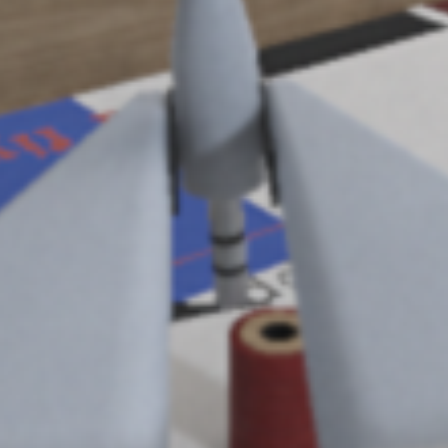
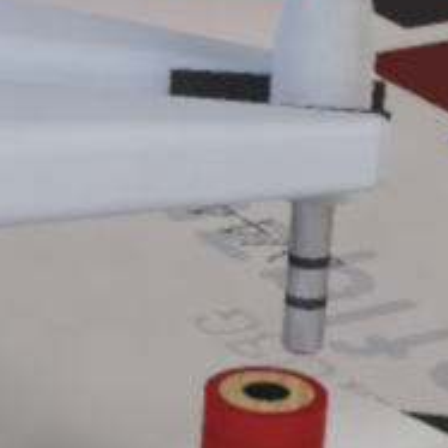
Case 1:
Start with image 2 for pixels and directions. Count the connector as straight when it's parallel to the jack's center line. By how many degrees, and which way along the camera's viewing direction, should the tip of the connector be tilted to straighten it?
4° away from the camera

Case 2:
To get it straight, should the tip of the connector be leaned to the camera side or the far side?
Lean it 4° to the far side.

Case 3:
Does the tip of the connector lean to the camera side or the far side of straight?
It leans to the camera side, by 4°.

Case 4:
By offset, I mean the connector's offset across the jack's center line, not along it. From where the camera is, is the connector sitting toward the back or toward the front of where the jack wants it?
back

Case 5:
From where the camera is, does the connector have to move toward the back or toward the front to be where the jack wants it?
front

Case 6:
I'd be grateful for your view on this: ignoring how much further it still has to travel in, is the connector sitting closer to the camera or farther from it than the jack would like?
farther

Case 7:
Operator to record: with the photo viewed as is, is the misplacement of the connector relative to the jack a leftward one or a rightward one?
Rightward
